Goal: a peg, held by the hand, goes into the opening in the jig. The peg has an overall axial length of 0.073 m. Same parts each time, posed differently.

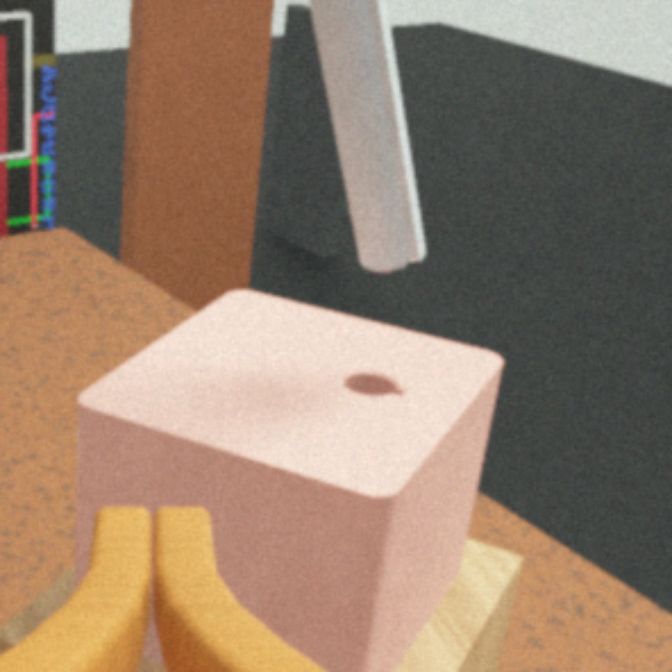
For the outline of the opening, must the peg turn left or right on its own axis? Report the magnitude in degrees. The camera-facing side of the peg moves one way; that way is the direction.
0 deg

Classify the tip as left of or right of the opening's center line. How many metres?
0.0000 m

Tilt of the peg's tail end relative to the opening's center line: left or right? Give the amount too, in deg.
left, 16 deg
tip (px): (388, 257)
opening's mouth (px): (369, 382)
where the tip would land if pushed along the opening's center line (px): (369, 382)
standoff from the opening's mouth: 0.0233 m

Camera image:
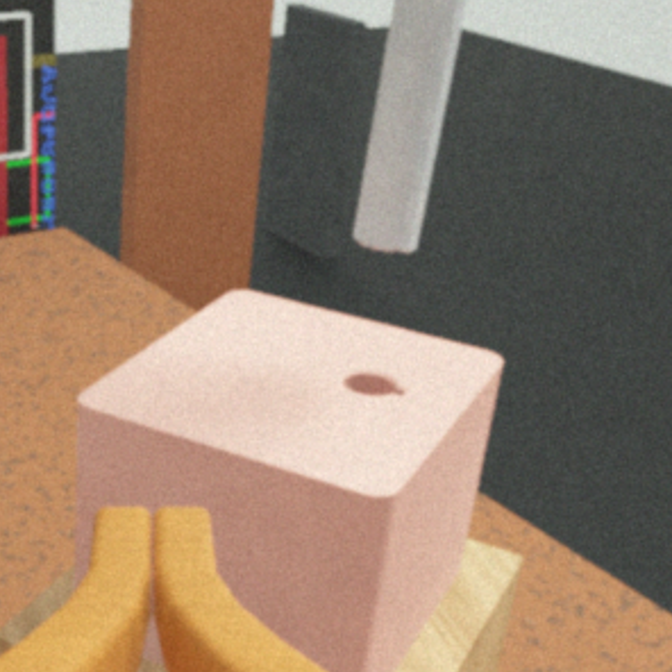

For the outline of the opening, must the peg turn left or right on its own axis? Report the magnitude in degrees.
right, 14 deg

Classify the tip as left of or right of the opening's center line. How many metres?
left, 0.0016 m

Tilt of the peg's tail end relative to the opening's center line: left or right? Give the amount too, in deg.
right, 2 deg
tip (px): (380, 240)
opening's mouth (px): (369, 382)
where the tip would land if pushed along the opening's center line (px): (360, 384)
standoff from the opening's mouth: 0.0265 m

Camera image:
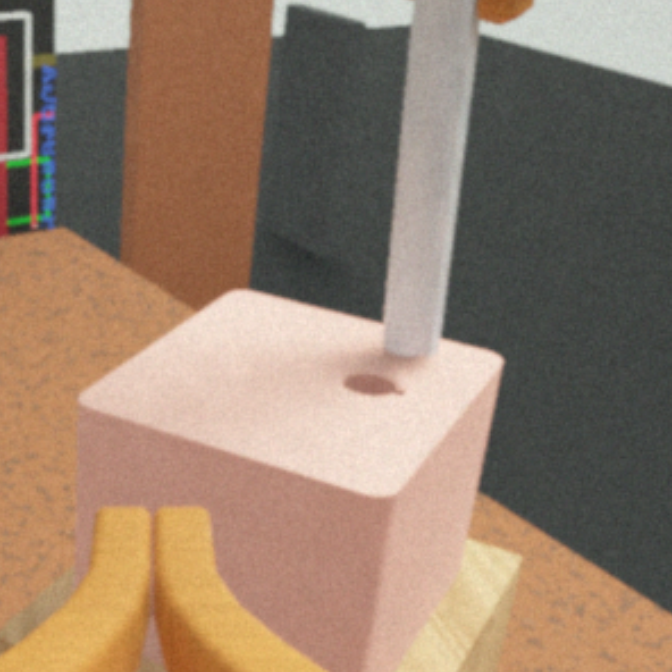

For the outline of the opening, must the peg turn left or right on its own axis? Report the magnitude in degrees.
right, 17 deg

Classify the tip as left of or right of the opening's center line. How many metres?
right, 0.0055 m

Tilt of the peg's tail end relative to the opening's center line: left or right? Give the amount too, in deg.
left, 3 deg
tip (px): (407, 344)
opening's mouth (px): (369, 382)
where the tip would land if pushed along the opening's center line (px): (405, 354)
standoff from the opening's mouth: 0.0020 m

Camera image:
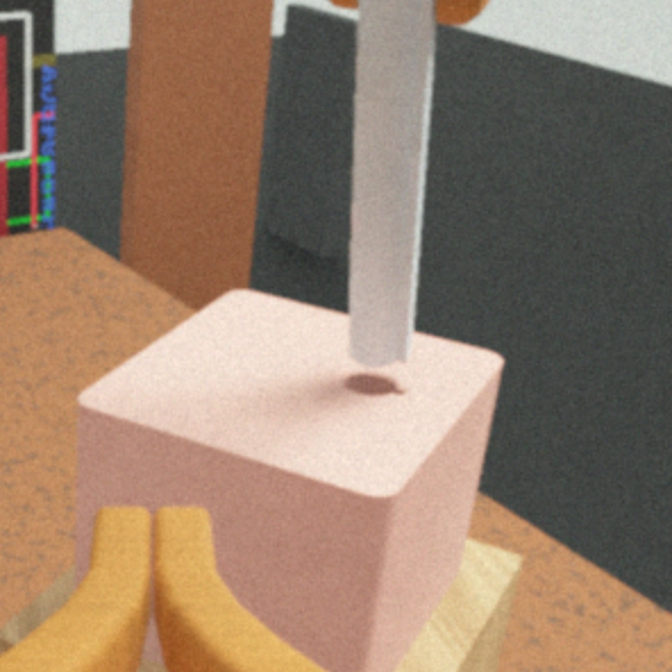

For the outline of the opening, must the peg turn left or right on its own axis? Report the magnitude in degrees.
left, 1 deg

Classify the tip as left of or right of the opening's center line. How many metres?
right, 0.0001 m

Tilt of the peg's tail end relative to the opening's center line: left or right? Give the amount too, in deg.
left, 4 deg
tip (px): (374, 352)
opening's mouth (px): (369, 382)
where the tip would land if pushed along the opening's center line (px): (370, 382)
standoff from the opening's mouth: 0.0059 m

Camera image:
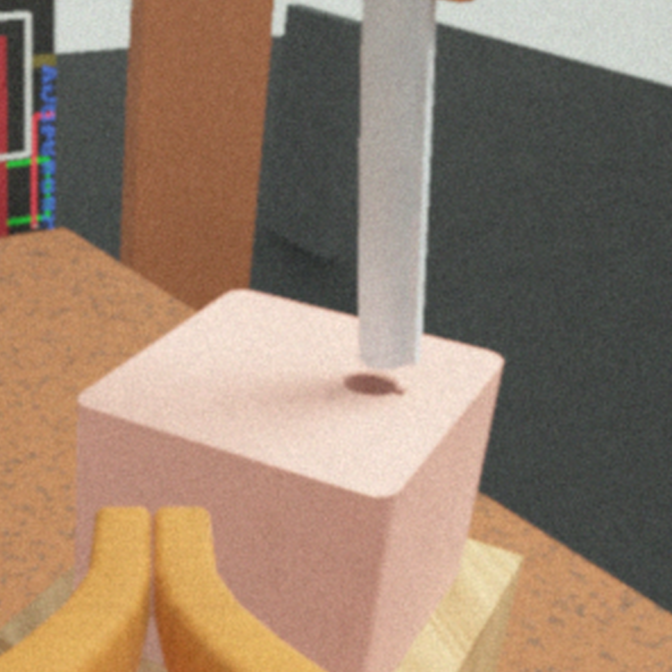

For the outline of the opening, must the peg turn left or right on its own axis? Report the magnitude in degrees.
right, 2 deg

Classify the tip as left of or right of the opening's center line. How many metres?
right, 0.0019 m

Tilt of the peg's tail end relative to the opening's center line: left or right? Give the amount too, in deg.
left, 6 deg
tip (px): (384, 358)
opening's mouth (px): (369, 382)
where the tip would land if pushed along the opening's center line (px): (380, 385)
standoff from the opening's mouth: 0.0051 m

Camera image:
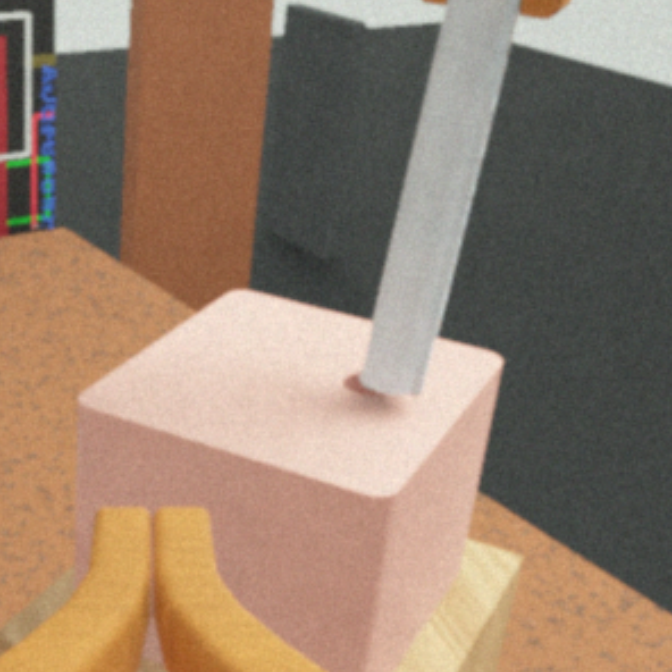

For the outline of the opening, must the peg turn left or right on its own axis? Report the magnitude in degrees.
left, 5 deg

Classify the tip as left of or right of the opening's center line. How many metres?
right, 0.0028 m

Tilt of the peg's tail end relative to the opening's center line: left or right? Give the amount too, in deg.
right, 5 deg
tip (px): (385, 387)
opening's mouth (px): (369, 382)
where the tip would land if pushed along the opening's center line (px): (382, 404)
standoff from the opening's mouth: 0.0033 m

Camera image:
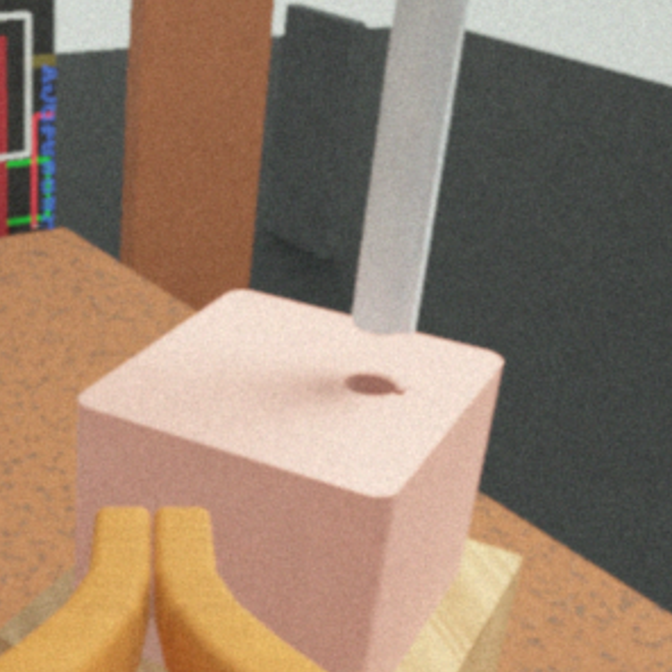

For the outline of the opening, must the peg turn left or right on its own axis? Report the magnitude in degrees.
0 deg

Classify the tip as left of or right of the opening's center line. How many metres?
0.0000 m

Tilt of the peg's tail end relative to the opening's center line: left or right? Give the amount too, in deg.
0 deg
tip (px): (378, 326)
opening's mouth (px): (369, 382)
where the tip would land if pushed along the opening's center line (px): (369, 382)
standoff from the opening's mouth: 0.0108 m
